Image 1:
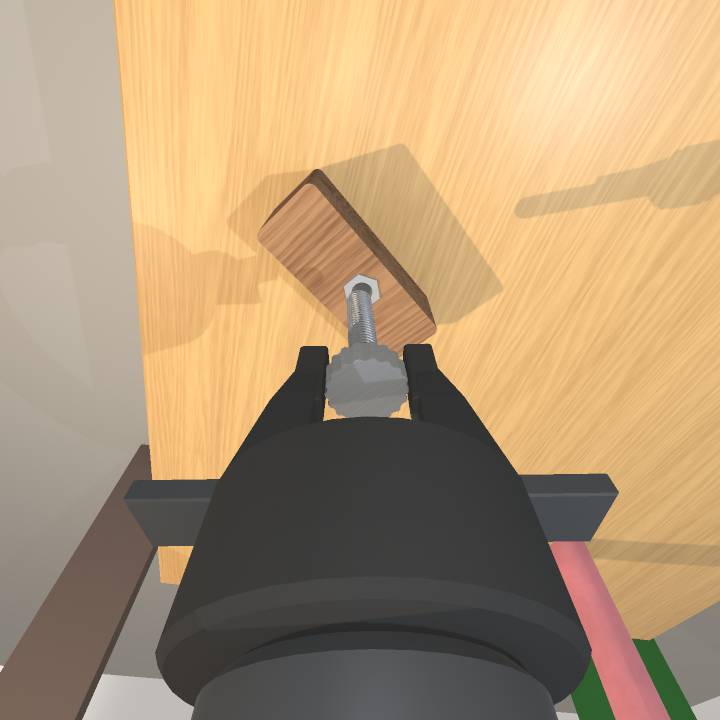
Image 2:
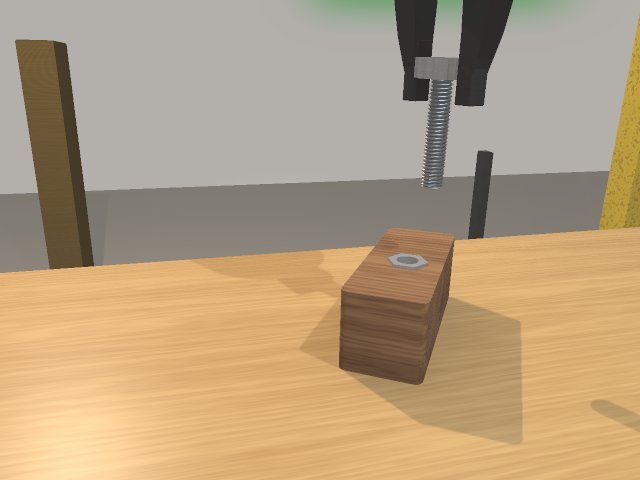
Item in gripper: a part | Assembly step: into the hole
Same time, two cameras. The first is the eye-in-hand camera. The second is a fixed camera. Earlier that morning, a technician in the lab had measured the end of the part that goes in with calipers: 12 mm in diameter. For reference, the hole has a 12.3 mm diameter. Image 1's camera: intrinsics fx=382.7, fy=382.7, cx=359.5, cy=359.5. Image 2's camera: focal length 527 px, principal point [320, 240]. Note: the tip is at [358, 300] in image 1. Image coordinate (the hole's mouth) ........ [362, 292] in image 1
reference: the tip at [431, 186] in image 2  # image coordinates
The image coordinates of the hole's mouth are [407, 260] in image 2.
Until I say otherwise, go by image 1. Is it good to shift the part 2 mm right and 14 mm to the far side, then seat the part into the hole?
No. Swing the part's tail end 2.7° left, pivoting on its tip. Then make that move, and guide it straight in.
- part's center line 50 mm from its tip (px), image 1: [364, 363]
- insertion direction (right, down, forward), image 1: [0.00, -0.58, 0.82]
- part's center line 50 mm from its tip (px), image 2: [441, 91]
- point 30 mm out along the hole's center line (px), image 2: [411, 207]
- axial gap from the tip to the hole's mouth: 40 mm
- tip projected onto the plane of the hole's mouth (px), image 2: [425, 255]
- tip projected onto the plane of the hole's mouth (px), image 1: [359, 268]

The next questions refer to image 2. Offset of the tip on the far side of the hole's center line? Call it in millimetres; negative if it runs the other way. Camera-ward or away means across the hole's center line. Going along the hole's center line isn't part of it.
11

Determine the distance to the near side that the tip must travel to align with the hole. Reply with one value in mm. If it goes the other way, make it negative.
11
